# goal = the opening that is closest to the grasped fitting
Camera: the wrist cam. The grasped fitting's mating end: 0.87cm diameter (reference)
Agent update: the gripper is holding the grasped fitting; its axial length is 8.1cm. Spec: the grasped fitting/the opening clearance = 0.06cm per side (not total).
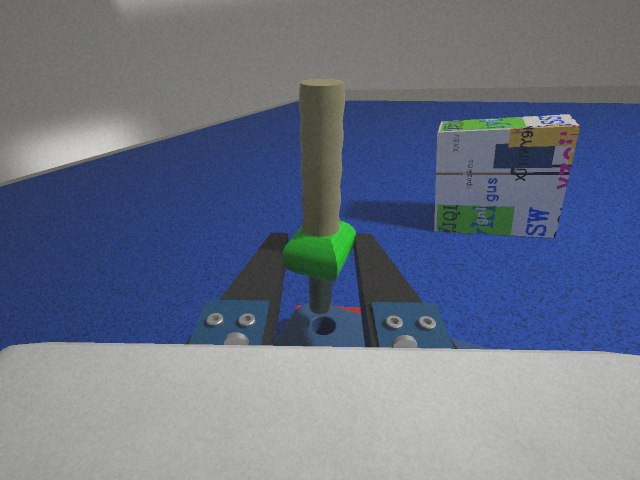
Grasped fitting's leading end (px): (320, 306)
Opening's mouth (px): (323, 325)
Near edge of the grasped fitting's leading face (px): (320, 314)
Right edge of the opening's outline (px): (335, 325)
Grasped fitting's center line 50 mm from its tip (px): (321, 189)
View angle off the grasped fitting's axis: 47 degrees
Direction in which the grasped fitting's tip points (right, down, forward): [0.01, 0.85, 0.53]
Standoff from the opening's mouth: 9.5 mm
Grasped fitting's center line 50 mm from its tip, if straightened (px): (321, 189)
